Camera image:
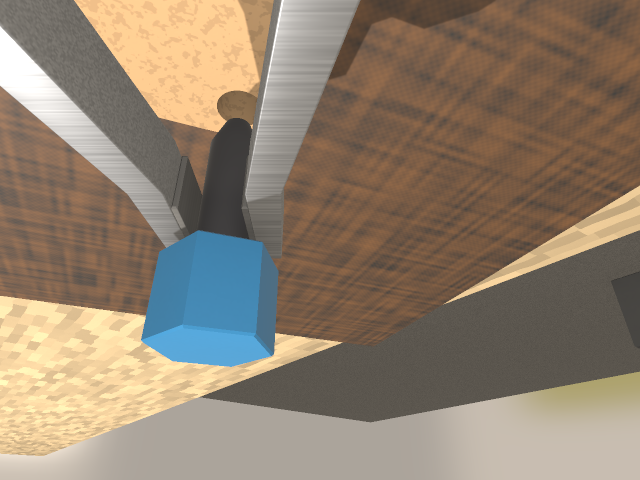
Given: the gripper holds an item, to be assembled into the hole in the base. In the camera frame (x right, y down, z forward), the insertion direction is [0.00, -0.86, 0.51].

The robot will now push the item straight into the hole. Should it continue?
Yes. It's lined up and straight, so guide it straight in.
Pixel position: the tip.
[238, 127]
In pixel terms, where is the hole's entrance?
[240, 109]
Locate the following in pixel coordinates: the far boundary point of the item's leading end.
[237, 136]
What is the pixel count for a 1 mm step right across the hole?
3.5
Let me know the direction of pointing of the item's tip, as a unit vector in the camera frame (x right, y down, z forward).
[0.00, -0.86, 0.51]
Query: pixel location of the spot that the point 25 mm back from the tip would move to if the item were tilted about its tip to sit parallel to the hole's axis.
[229, 197]
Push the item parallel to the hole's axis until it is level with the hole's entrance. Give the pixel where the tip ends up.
[240, 109]
